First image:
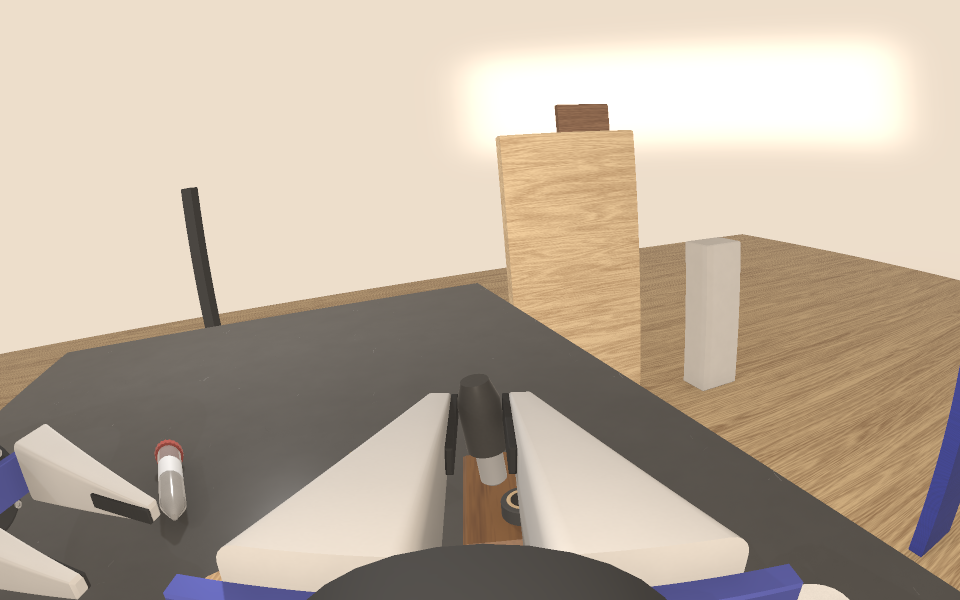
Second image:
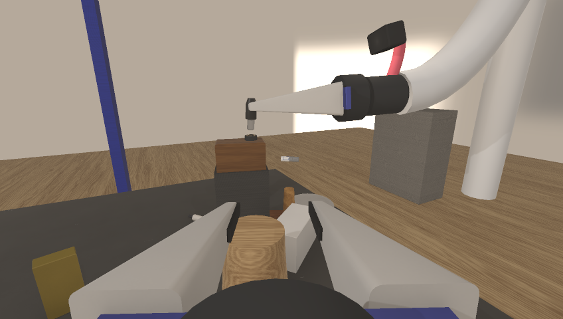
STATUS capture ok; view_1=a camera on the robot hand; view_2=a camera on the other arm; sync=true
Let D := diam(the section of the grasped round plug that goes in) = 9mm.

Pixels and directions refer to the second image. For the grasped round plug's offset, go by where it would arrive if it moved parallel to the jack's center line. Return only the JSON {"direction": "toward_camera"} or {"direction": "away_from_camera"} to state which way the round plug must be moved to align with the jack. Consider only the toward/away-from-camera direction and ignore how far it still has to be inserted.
{"direction": "away_from_camera"}
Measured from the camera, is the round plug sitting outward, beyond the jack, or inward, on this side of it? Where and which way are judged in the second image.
Inward
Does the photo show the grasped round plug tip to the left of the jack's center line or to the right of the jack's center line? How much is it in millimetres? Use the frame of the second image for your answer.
0.0 mm
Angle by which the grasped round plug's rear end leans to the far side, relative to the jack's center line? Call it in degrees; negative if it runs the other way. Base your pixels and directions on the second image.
-5
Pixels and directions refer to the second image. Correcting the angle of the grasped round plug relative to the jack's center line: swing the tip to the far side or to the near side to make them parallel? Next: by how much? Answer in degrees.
5° to the near side
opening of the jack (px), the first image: [523, 498]
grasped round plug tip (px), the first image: [494, 480]
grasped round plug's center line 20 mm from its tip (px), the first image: [484, 431]
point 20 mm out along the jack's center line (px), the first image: [520, 449]
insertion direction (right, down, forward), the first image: [0.09, 0.96, 0.26]
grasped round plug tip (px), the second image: [250, 129]
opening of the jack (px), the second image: [250, 135]
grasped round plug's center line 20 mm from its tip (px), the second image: [251, 113]
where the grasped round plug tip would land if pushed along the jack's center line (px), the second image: [250, 136]
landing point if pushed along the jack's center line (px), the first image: [496, 500]
